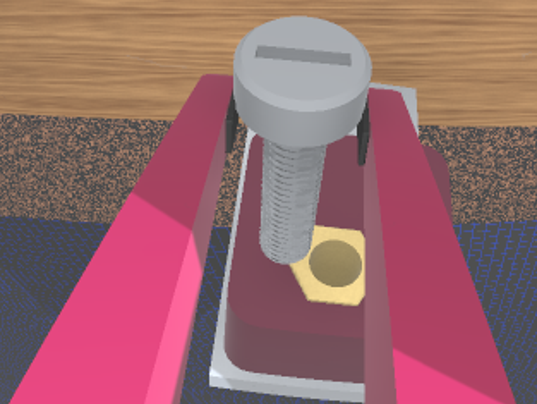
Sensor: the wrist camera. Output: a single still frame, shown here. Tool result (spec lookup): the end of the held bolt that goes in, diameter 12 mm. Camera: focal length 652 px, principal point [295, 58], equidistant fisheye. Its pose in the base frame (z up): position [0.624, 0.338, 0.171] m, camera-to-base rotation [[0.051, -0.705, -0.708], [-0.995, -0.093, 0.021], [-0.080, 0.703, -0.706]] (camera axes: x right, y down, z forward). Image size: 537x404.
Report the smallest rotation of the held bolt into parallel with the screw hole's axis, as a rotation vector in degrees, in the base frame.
[0, -3, -3]
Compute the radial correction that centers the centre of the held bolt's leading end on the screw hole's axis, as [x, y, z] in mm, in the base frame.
[-0.8, -12.9, -0.8]
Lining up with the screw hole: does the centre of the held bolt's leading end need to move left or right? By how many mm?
12.6 mm right
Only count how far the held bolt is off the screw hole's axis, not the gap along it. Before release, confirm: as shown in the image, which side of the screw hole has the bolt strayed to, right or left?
Left
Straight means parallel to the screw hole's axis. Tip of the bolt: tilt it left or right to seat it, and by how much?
Left by 4°
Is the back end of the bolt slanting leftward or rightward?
It slants leftward.
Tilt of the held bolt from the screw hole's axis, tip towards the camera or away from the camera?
towards
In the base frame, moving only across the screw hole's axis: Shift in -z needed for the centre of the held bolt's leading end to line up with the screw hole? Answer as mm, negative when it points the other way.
+0.8
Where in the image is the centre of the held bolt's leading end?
[285, 243]
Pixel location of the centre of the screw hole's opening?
[335, 263]
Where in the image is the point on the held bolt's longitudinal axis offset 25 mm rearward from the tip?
[292, 177]
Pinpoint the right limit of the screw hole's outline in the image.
[361, 270]
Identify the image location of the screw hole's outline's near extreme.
[329, 286]
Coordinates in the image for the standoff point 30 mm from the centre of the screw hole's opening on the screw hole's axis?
[360, 197]
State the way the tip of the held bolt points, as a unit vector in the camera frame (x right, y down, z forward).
[-0.06, 0.74, 0.67]
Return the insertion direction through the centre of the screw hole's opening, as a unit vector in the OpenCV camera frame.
[-0.12, 0.70, 0.71]
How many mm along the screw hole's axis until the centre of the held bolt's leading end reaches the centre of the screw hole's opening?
8.4 mm
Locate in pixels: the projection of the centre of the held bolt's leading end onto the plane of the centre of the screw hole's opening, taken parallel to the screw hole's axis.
[282, 259]
